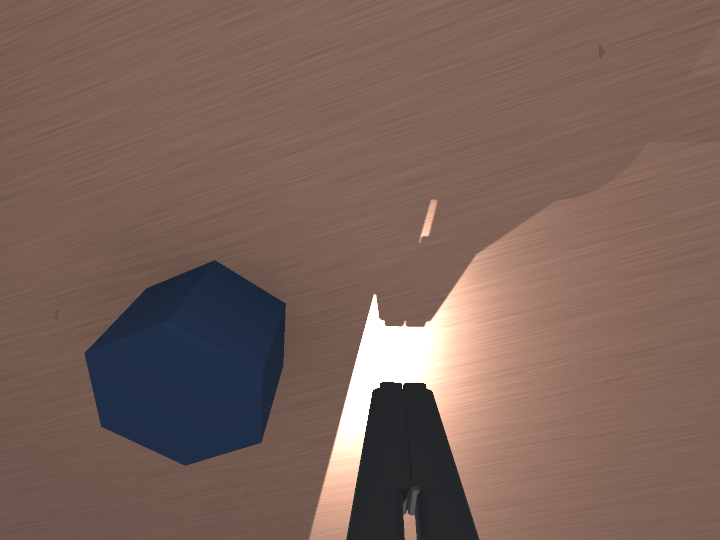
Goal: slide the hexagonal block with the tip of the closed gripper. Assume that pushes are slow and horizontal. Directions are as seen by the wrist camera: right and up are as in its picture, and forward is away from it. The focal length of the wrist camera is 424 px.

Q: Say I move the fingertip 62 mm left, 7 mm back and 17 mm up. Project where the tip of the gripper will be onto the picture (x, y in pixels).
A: [177, 340]

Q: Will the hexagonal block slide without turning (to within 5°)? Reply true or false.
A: false
